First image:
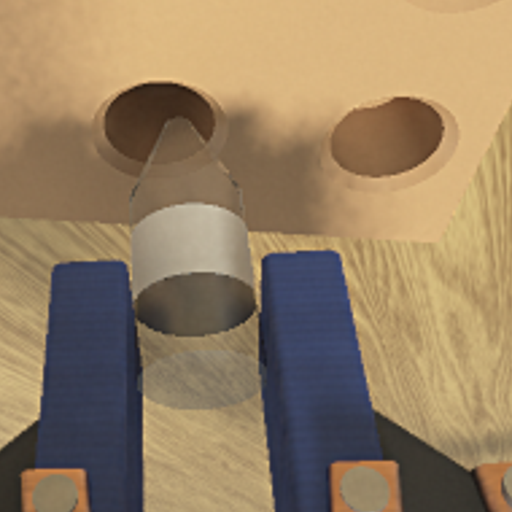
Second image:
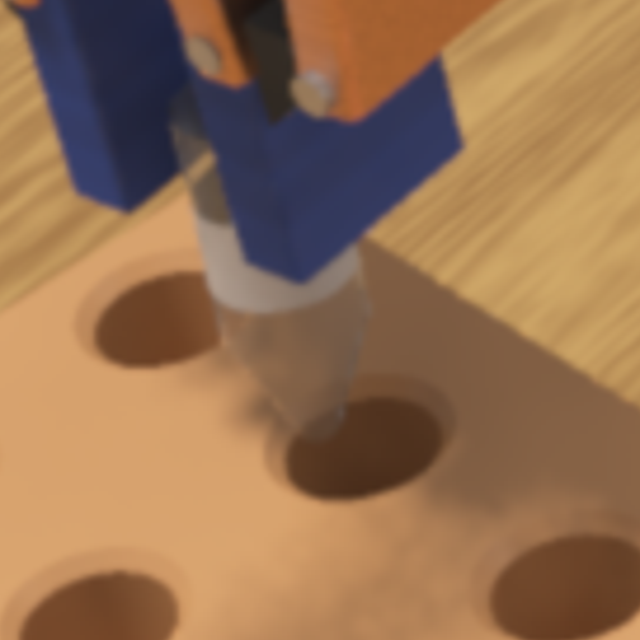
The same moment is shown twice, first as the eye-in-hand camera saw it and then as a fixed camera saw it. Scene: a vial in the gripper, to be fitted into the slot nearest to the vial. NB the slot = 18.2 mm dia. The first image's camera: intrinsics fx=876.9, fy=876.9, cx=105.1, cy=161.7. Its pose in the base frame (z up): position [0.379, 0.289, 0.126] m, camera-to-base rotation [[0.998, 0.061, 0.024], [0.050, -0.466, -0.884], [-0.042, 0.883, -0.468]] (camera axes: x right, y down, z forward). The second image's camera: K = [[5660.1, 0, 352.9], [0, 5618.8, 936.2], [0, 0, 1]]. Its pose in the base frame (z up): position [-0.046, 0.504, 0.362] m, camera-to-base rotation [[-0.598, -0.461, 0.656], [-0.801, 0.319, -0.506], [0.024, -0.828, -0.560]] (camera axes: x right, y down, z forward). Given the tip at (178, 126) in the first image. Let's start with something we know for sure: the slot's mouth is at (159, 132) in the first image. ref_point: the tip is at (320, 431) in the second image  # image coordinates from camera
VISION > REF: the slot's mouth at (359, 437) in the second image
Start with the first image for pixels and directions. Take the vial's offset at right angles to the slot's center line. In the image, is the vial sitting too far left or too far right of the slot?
Right
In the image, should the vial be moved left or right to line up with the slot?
Left
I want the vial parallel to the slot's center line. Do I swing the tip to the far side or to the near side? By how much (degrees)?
Far side, 5 deg
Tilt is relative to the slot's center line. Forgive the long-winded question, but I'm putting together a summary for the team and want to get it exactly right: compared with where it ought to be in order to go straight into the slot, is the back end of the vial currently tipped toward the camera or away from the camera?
Away
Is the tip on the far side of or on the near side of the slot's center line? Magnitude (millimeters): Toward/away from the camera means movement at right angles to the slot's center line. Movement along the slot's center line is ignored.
Near side, 2.8 mm
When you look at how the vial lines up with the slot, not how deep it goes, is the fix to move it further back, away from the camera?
Yes
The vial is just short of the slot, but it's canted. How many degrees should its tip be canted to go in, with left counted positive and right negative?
-2°
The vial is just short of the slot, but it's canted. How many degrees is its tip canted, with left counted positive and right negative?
+2°
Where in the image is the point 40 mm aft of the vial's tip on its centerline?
(200, 356)
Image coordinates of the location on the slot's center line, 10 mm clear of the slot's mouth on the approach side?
(160, 177)
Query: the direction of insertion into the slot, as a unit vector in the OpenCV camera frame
[0.03, -0.71, 0.71]
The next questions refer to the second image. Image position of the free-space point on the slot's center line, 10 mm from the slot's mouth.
(340, 368)
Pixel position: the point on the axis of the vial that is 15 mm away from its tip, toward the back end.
(295, 320)
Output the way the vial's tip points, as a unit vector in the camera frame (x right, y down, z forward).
[0.18, 0.76, 0.63]
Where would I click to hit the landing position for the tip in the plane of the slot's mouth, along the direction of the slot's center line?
(323, 442)
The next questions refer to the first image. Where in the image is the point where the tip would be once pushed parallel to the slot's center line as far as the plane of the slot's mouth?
(177, 119)
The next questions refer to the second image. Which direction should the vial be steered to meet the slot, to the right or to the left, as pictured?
It should be steered to the right.
